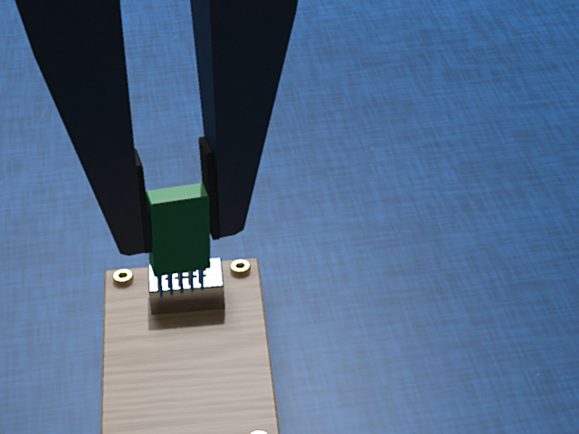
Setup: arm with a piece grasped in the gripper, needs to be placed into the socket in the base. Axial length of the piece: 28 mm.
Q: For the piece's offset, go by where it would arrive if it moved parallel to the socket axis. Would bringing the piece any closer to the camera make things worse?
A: Yes
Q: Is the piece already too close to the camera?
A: Yes
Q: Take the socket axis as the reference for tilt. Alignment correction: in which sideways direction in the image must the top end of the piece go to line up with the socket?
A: Left
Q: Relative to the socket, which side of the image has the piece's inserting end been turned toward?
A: Left
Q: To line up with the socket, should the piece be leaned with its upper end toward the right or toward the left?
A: Its upper end should be leaned toward the left.
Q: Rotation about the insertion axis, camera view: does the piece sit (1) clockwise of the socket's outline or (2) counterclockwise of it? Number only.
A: 2
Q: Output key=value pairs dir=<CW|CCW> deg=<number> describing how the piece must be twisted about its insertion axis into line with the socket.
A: dir=CW deg=11
